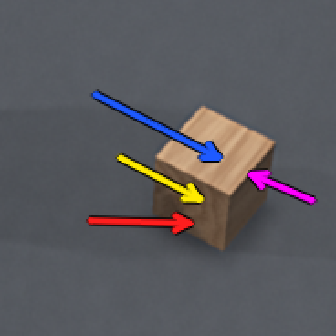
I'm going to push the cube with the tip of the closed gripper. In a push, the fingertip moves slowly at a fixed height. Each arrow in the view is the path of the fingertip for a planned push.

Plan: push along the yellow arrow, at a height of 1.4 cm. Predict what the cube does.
It slides, and turns counterclockwise by about 45° (seen from above).
